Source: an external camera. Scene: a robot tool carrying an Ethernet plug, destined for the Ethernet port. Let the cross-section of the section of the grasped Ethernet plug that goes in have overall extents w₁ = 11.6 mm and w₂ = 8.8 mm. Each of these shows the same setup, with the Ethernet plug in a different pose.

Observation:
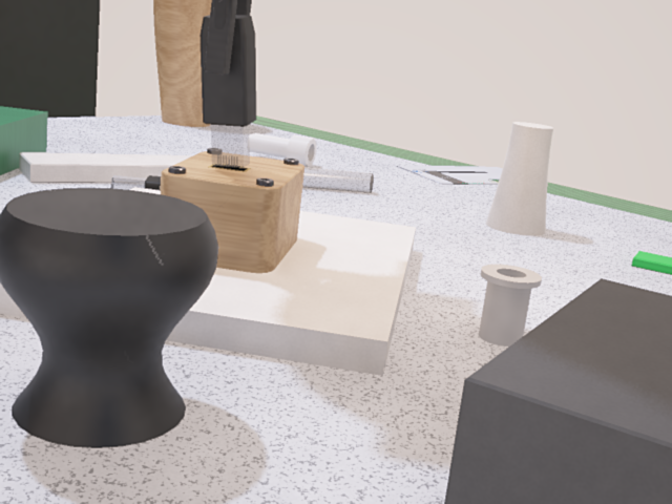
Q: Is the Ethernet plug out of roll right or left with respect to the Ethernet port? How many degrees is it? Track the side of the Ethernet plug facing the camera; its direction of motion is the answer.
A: 4.8° left
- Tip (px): [231, 164]
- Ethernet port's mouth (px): [229, 167]
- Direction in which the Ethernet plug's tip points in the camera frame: [-0.02, 0.94, 0.35]

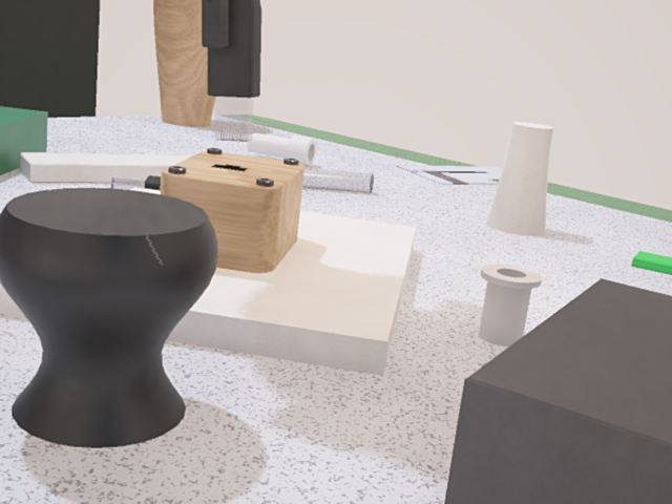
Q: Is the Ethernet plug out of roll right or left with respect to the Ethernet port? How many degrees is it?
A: 2.4° left
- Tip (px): [233, 140]
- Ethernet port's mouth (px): [229, 167]
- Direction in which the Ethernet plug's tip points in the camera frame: [-0.04, 0.98, 0.21]

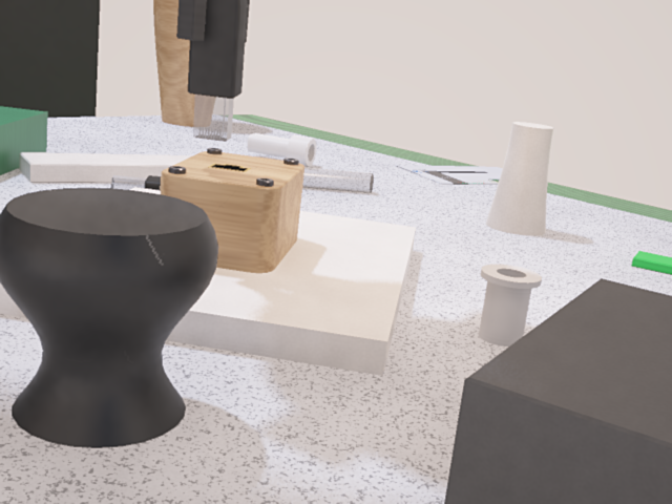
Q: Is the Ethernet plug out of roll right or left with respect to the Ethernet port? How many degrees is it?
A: 0.8° right
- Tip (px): [212, 138]
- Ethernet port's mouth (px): [229, 167]
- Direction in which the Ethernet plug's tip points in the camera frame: [-0.10, 0.94, 0.32]

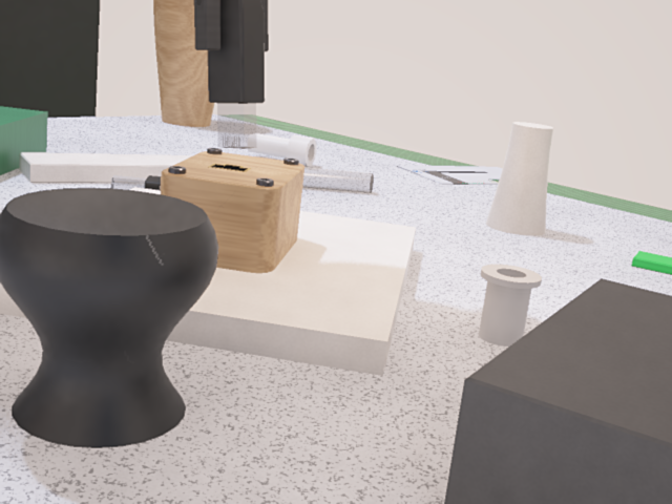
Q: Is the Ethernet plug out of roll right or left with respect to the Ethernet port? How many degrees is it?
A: 25.2° left
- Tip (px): [237, 147]
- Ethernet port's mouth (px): [229, 167]
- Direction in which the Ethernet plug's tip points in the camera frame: [-0.01, 0.98, 0.19]

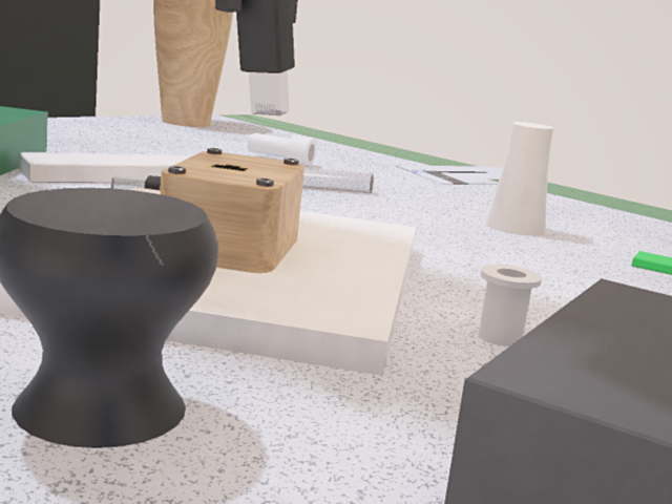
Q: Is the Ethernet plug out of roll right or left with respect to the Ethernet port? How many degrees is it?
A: 15.0° left
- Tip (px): [270, 113]
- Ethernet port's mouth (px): [229, 167]
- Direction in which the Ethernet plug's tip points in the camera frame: [0.03, 0.93, 0.36]

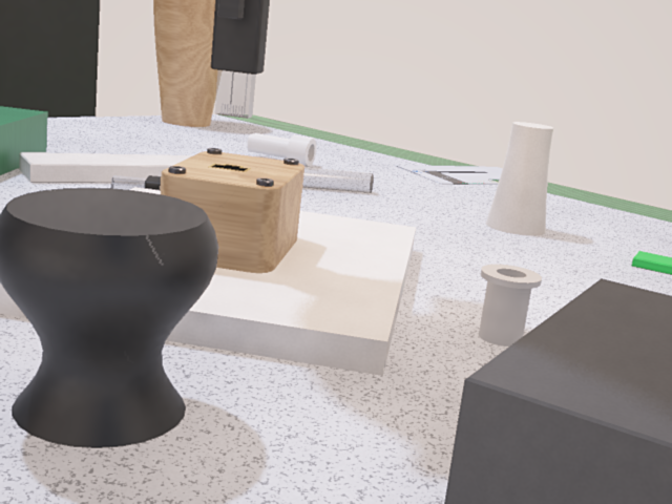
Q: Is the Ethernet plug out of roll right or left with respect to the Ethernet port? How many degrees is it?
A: 0.0°
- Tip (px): [233, 115]
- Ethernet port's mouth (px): [229, 167]
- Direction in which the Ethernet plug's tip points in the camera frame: [-0.11, 0.96, 0.26]

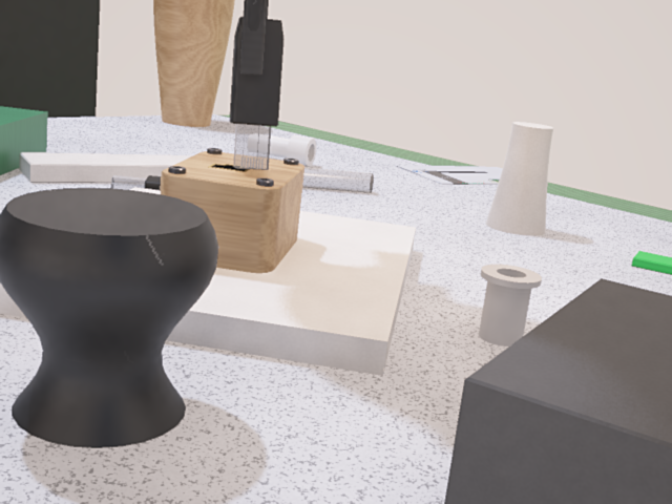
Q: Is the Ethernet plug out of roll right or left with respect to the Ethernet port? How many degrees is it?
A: 18.6° right
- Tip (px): [250, 168]
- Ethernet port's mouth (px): [229, 167]
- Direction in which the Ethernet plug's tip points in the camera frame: [-0.08, 0.99, 0.15]

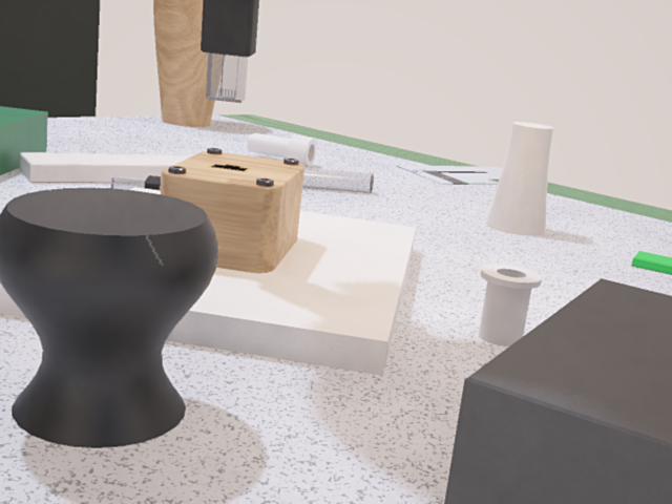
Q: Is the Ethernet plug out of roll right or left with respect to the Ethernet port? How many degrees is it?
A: 3.8° right
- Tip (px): [225, 99]
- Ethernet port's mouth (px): [229, 167]
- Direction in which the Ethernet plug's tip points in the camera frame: [-0.10, 0.94, 0.32]
